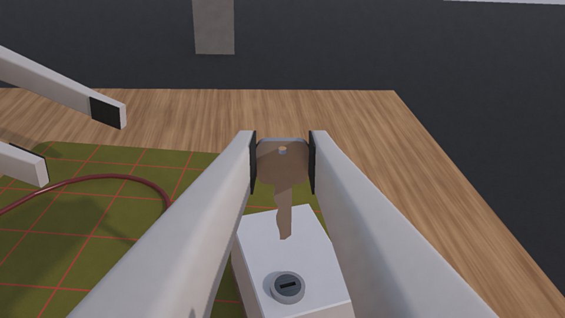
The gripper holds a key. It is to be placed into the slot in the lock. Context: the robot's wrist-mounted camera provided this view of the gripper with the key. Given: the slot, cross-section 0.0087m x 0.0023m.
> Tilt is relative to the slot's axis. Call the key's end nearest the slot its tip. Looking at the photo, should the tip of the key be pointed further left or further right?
It should be pointed further left.

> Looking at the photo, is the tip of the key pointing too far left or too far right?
It's pointing too far right.

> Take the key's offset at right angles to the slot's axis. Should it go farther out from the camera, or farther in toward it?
Farther in toward the camera, 2 mm.

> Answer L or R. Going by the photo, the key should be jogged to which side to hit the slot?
R

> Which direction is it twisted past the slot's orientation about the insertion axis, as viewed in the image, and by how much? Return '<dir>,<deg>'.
clockwise,18.7

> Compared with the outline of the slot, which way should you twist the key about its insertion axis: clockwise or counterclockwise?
Twist it counterclockwise.
